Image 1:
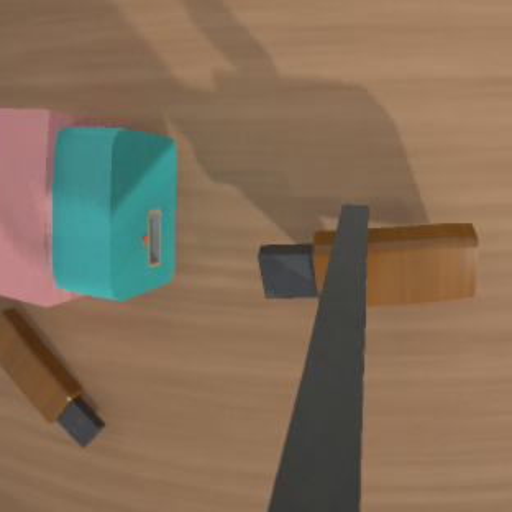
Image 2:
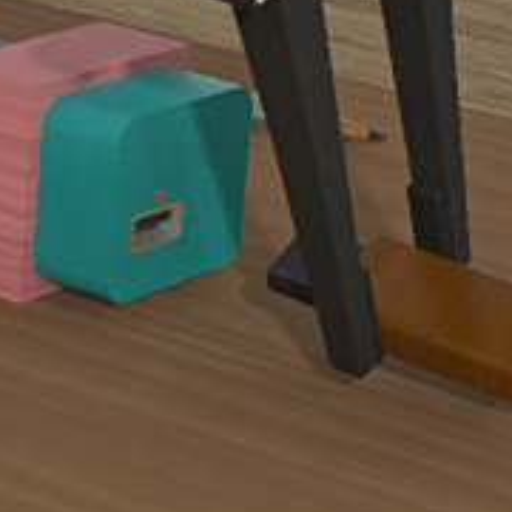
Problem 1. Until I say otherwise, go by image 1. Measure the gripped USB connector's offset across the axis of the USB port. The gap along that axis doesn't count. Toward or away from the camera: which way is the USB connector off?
Toward the camera
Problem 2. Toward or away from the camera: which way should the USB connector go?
Away from the camera
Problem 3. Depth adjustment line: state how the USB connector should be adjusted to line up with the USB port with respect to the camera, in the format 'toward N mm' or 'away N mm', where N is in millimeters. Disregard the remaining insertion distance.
away 3.0 mm
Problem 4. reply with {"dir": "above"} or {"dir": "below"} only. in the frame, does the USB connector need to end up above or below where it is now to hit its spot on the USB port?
{"dir": "above"}
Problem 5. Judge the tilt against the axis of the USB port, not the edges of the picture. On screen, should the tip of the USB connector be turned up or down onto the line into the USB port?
up
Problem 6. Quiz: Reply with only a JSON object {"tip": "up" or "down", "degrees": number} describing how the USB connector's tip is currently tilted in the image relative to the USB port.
{"tip": "down", "degrees": 5}
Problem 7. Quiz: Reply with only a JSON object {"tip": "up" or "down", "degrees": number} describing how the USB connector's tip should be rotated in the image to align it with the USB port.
{"tip": "up", "degrees": 5}
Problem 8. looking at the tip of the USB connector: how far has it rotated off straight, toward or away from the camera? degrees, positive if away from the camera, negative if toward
-5°
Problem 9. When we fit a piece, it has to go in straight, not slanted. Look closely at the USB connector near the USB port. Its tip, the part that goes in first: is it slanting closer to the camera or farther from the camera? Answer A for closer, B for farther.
A
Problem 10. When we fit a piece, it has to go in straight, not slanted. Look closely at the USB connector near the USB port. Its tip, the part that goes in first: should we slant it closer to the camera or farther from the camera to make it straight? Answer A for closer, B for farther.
B
